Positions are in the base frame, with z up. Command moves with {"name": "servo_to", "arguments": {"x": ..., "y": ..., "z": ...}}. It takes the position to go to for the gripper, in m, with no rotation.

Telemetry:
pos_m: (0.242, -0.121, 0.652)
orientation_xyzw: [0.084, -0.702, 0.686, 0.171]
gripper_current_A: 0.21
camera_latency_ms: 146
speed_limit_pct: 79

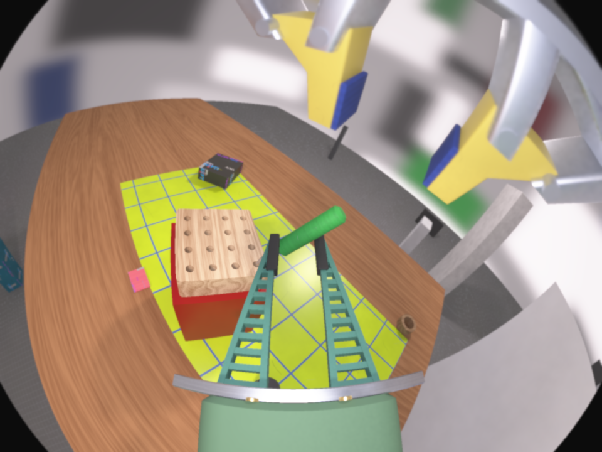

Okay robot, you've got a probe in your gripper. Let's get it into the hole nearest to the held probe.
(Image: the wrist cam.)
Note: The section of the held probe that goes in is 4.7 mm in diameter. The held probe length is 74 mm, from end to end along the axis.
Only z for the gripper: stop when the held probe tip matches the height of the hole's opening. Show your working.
Now at (0.242, -0.121, 0.652)
Move by (0.000, 0.000, -0.003)
x: 0.242 + 0.000 = 0.242
y: -0.121 + 0.000 = -0.121
z: 0.652 - 0.003 = 0.649
Answer: {"name": "servo_to", "arguments": {"x": 0.242, "y": -0.121, "z": 0.649}}

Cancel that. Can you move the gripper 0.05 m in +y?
{"name": "servo_to", "arguments": {"x": 0.242, "y": -0.071, "z": 0.652}}
